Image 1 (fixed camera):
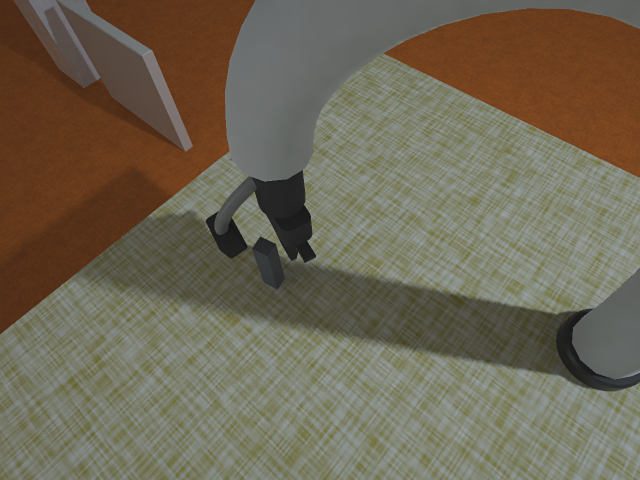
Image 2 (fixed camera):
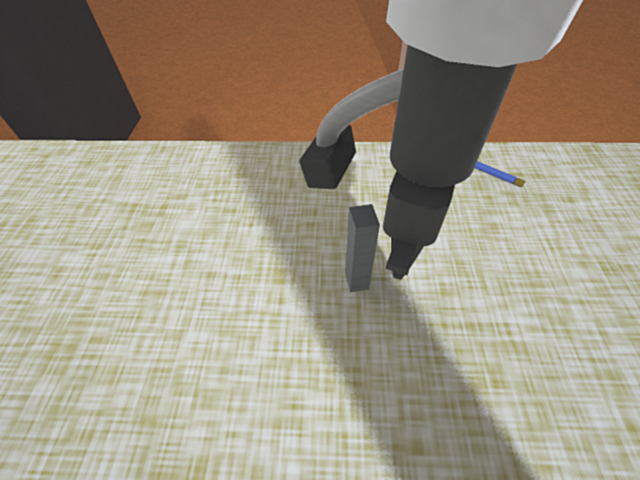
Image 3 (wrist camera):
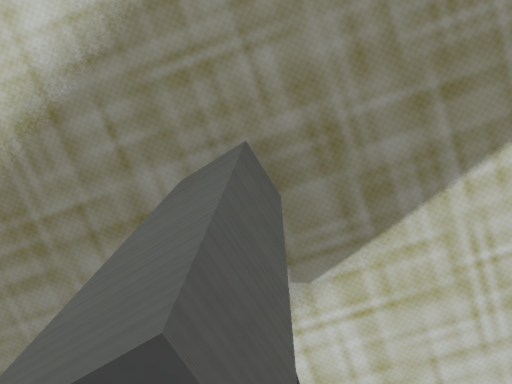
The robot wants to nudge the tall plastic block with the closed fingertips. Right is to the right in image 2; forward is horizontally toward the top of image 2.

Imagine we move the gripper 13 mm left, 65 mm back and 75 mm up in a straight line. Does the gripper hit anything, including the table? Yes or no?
No
